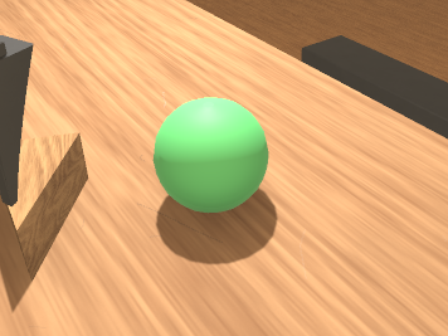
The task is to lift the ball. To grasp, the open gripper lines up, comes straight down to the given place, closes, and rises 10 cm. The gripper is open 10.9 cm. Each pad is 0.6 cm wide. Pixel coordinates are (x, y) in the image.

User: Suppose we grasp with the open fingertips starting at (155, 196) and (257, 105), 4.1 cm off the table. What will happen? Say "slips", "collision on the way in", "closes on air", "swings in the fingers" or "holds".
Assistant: holds
